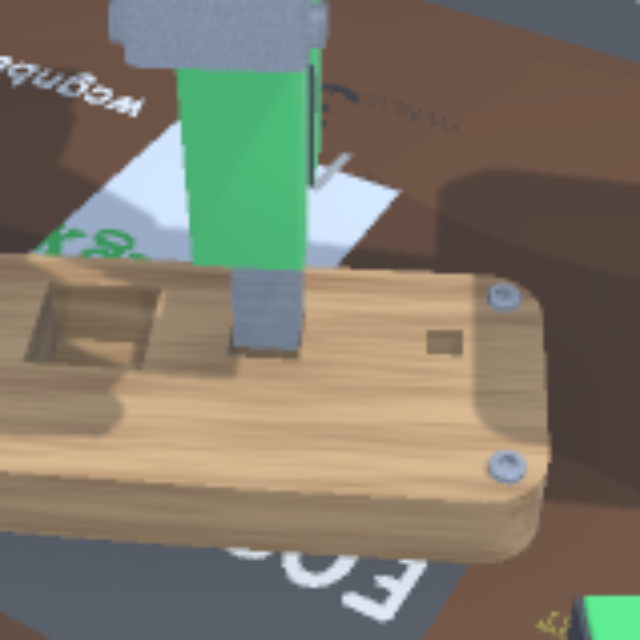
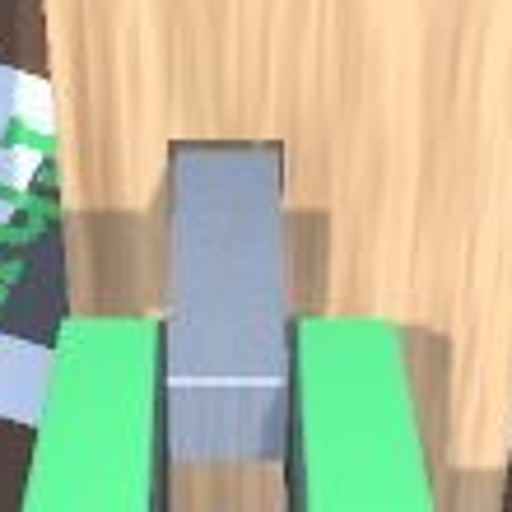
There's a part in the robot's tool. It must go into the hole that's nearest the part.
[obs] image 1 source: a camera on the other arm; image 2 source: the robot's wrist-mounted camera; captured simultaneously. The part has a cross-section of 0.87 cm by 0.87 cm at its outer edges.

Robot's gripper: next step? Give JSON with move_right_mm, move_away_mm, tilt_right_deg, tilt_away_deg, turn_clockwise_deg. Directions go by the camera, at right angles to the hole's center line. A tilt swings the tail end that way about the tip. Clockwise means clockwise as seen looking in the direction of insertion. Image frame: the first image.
{"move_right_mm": -0.4, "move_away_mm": 0.2, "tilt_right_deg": -1, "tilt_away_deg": 0, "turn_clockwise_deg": 0}

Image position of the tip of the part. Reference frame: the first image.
(269, 327)

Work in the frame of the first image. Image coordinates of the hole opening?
(266, 333)

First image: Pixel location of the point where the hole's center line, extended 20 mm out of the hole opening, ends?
(261, 220)

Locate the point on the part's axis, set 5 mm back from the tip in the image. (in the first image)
(268, 300)

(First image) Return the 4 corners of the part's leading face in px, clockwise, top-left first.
(242, 304), (303, 307), (298, 351), (234, 347)

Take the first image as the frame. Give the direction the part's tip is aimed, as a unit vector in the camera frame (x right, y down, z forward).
[0.02, 0.73, 0.68]

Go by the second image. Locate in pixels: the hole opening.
(226, 182)

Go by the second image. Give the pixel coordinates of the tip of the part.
(227, 188)

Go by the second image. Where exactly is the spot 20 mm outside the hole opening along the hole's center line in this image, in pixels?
(224, 355)

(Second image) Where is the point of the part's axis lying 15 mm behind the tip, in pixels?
(227, 313)

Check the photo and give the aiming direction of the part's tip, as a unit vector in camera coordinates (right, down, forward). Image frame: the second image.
[0.00, -0.55, 0.83]

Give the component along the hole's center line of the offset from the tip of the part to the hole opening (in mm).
1.3 mm

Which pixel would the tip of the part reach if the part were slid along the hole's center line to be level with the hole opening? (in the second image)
(227, 178)

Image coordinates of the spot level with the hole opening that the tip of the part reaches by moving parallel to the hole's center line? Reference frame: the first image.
(269, 334)

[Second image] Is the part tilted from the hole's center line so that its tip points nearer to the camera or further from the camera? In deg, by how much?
Further, 1°

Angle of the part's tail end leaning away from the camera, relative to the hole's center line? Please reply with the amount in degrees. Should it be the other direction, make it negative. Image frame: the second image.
-1

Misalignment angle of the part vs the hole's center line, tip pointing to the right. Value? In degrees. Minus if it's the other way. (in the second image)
0

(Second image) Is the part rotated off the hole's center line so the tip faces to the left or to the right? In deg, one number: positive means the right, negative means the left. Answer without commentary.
0
